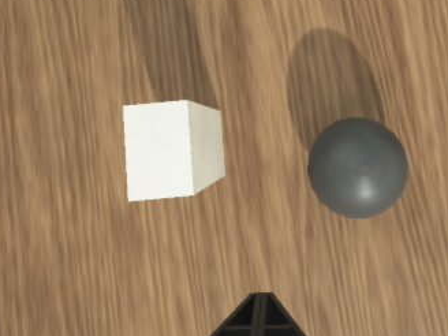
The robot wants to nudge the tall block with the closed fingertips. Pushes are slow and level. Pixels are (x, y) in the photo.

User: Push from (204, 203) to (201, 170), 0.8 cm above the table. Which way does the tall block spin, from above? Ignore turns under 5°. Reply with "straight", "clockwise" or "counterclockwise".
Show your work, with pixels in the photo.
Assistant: In the photo, it goes mostly up.
The center of mass is at (183, 147). Projected to the push's height, it's at (199, 145).
The push's line passes through the center of mass.
Pushing up, through the center of mass, slides it with almost no turn.
Answer: straight
